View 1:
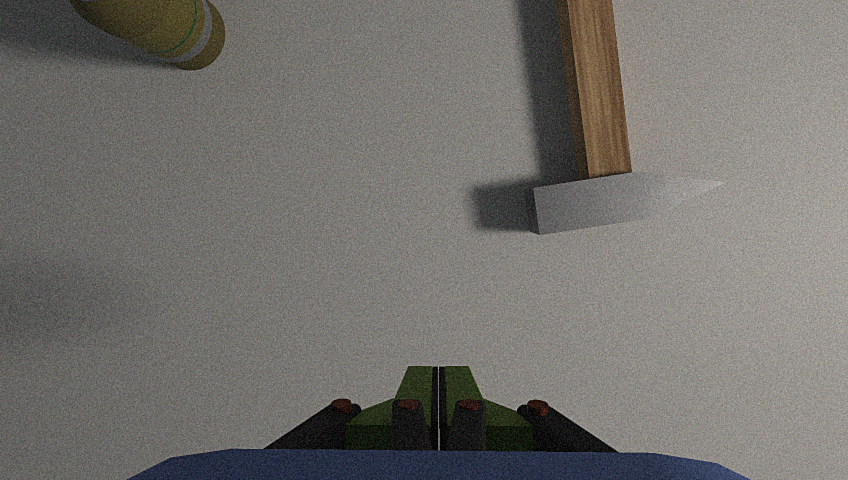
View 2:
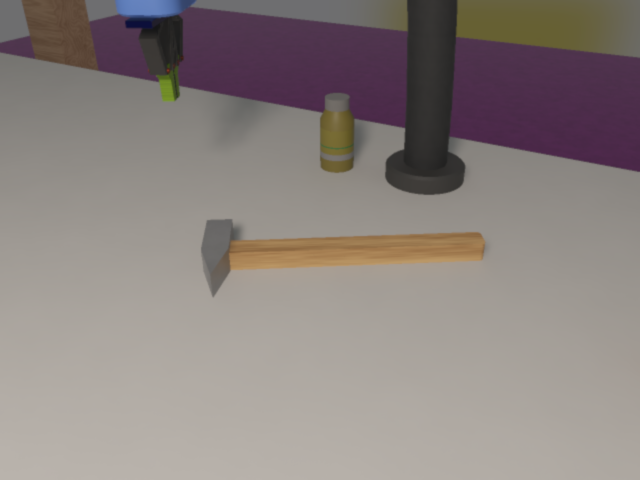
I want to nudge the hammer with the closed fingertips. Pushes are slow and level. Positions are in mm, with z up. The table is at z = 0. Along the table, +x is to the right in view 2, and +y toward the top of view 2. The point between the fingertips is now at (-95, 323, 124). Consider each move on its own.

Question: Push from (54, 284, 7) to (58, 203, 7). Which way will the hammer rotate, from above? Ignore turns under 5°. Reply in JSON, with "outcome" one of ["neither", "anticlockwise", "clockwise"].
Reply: {"outcome": "clockwise"}

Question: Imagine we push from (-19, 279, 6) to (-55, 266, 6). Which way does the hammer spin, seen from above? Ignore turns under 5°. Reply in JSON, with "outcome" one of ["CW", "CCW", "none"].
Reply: {"outcome": "CCW"}

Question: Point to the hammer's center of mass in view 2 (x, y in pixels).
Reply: (237, 251)
